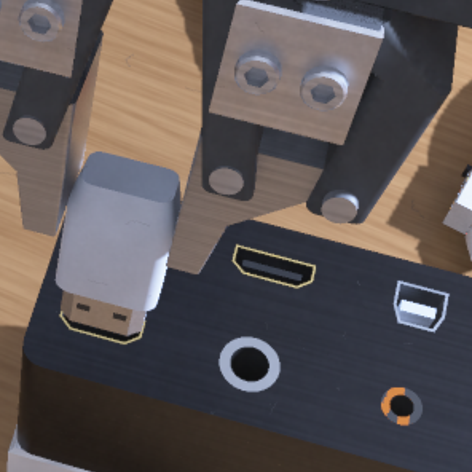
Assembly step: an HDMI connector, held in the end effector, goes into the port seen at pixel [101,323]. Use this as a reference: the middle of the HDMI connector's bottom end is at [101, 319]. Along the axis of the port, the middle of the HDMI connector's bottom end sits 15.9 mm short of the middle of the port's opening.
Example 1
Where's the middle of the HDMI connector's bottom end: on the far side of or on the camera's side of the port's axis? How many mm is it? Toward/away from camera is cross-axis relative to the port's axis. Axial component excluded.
7.7 mm to the camera's side
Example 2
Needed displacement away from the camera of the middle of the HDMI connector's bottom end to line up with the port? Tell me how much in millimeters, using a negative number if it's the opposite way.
7.7
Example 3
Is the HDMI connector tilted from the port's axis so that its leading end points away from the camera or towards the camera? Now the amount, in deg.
13° towards
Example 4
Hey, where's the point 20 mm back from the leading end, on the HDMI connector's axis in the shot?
[118, 235]
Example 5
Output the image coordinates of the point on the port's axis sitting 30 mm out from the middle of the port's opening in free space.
[117, 235]
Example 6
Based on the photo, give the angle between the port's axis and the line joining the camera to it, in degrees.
28
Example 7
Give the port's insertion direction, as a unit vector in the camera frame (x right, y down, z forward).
[-0.03, 0.43, 0.90]
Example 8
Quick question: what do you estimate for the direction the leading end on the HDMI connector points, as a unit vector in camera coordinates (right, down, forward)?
[-0.08, 0.61, 0.78]
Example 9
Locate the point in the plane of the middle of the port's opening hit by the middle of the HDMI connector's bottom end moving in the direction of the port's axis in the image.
[93, 360]
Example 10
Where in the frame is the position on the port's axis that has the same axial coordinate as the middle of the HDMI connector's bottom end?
[109, 279]
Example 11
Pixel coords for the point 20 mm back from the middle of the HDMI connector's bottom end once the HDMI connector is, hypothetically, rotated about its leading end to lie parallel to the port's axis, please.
[112, 257]
